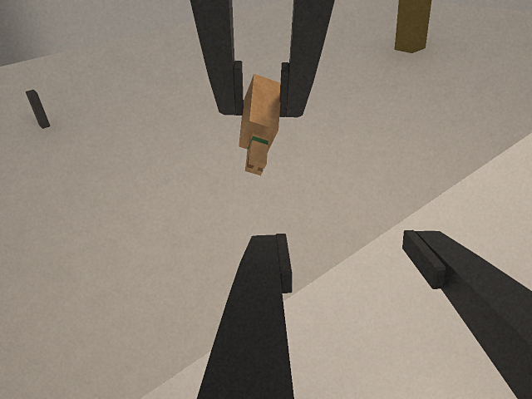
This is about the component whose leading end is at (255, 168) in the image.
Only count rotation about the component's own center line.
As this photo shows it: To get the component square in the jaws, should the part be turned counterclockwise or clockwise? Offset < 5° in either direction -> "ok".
Counterclockwise
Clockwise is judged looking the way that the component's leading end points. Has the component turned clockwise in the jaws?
No
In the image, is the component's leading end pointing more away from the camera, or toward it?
Toward
